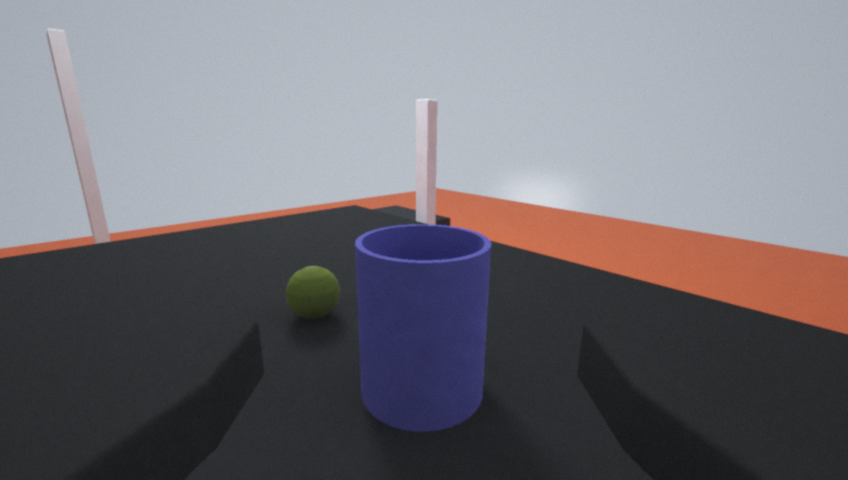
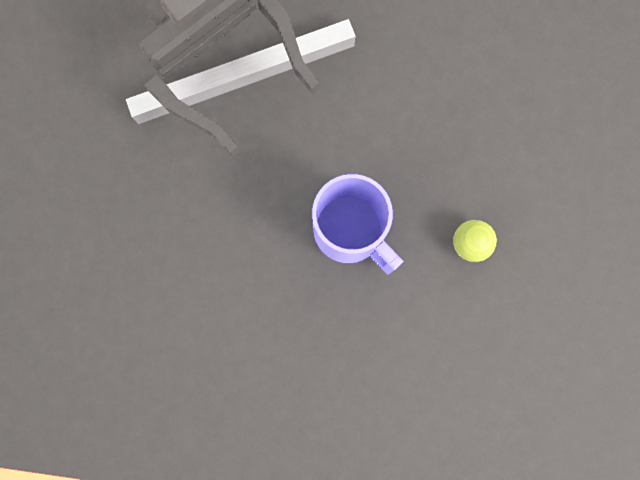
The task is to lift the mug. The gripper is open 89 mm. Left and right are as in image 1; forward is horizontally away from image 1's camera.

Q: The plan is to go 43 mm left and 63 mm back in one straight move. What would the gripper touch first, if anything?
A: Nothing
